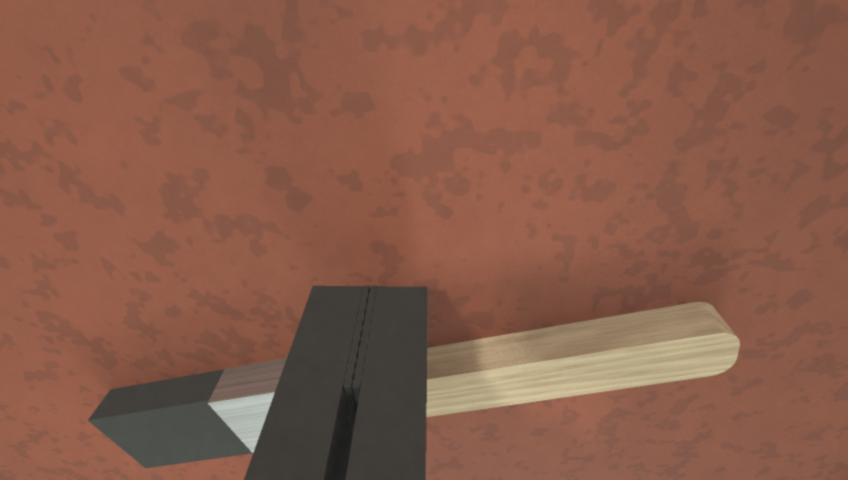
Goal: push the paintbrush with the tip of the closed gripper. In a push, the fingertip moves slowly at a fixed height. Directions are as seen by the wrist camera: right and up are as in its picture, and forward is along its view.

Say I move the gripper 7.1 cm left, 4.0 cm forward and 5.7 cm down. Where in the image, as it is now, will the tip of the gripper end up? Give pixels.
(190, 450)

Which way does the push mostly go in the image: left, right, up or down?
left

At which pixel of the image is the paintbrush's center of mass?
(354, 394)

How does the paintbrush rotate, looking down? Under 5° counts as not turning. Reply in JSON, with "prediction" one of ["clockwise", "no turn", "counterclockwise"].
{"prediction": "counterclockwise"}
